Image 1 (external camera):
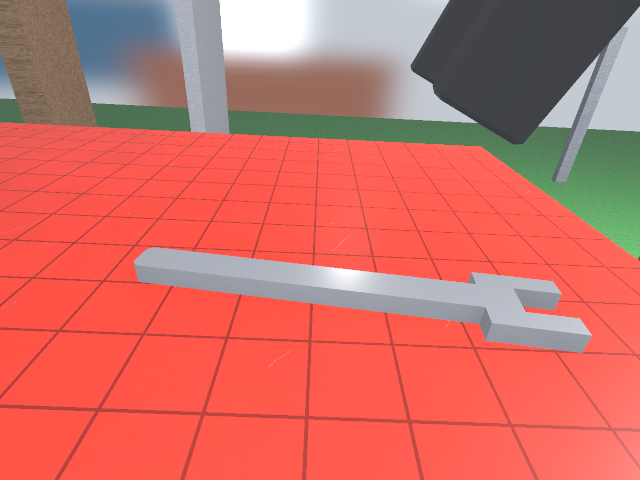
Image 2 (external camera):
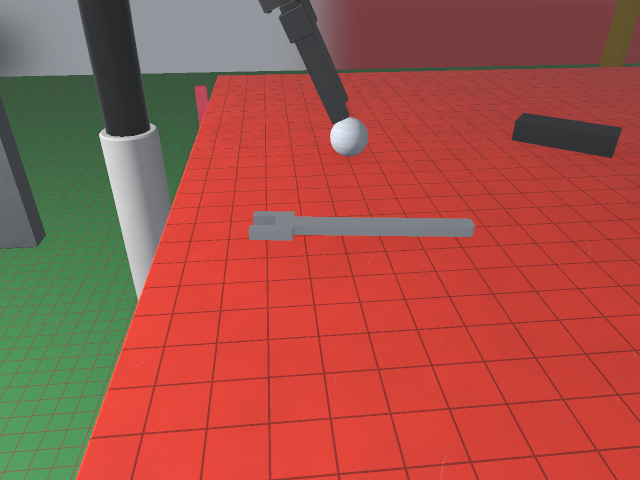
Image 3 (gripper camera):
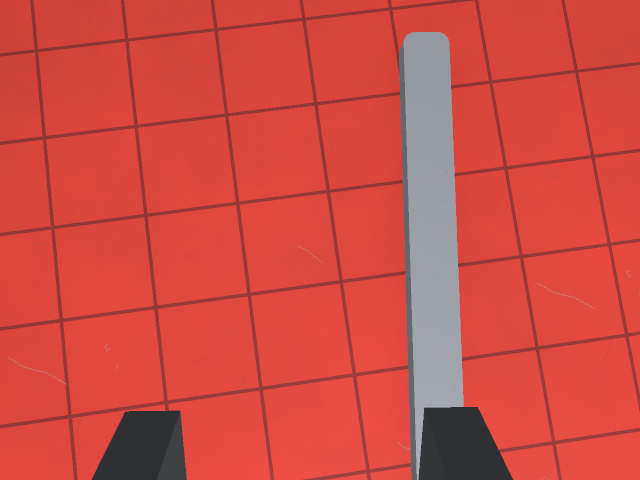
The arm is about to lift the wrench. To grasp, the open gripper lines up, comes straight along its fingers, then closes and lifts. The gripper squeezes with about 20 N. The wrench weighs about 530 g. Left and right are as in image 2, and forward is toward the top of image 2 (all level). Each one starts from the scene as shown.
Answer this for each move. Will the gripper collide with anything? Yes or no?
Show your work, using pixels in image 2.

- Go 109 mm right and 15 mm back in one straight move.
Path of the gripper's tip: (341, 110) to (444, 115)
Height above the table: 118 mm to 118 mm
Nothing is in the way.
Answer: No

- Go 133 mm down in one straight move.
Path of the gripper's tip: (341, 110) to (338, 218)
Height above the table: 118 mm to -14 mm
After 115 mm, a finger hits the table at (332, 198).
Answer: Yes

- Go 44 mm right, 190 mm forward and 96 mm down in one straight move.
Path of the gripper's tip: (341, 110) to (363, 138)
Height above the table: 118 mm to 22 mm
After 144 mm, a finger hits the ball at (350, 125).
Answer: Yes

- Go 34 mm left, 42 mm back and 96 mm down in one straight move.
Path of the gripper's tip: (341, 110) to (309, 207)
Height above the table: 118 mm to 23 mm
Nothing is in the way.
Answer: No

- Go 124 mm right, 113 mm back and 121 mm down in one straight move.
Path of the gripper's tip: (341, 110) to (464, 260)
Height above the table: 118 mm to -2 mm
After 177 mm, a finger hits the wrench at (432, 223).
Answer: Yes
